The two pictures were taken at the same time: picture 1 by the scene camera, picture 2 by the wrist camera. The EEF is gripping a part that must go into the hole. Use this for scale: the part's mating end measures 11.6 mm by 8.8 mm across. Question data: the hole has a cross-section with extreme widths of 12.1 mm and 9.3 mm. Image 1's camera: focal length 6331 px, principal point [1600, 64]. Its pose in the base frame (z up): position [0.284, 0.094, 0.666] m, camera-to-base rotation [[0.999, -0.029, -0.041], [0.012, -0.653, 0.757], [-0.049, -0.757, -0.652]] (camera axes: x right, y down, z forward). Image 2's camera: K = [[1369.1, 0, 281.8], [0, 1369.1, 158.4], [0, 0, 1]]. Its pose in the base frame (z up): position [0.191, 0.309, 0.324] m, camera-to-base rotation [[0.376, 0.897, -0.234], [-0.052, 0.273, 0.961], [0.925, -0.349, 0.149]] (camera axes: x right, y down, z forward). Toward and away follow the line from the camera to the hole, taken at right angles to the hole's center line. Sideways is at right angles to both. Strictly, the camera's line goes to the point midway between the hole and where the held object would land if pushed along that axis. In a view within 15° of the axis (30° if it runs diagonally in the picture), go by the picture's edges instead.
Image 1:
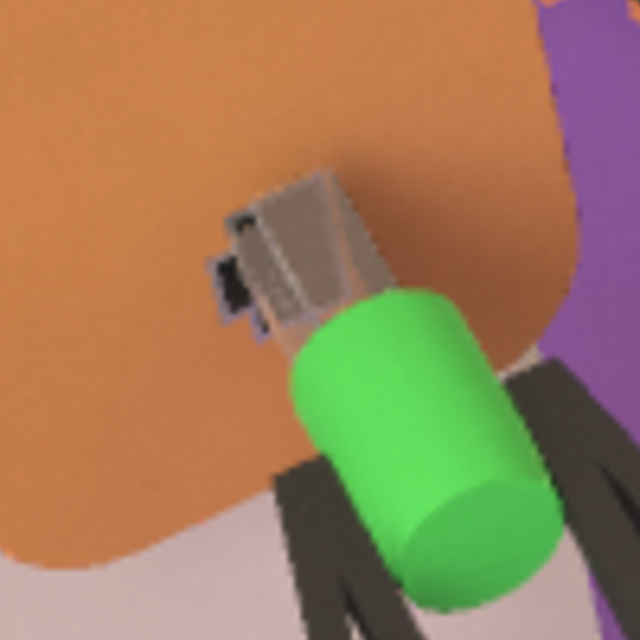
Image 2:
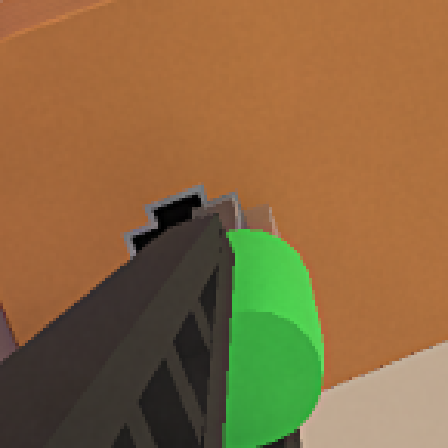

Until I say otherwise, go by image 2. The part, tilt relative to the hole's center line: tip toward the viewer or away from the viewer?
Away
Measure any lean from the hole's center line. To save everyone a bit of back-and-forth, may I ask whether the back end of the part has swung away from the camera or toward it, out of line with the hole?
Toward
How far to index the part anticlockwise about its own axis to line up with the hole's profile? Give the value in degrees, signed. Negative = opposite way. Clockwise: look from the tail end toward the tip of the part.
-2
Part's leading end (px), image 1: [299, 225]
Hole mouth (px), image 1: [288, 258]
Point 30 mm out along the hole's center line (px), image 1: [466, 468]
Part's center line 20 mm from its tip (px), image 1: [401, 405]
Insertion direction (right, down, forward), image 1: [-0.58, -0.51, 0.63]
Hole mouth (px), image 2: [190, 245]
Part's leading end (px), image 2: [228, 245]
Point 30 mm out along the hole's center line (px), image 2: [256, 363]
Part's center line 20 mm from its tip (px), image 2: [234, 315]
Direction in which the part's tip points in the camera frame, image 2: [-0.06, -0.29, 0.96]
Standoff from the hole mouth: 1.4 mm
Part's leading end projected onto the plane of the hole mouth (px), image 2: [226, 240]
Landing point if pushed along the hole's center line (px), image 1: [291, 216]
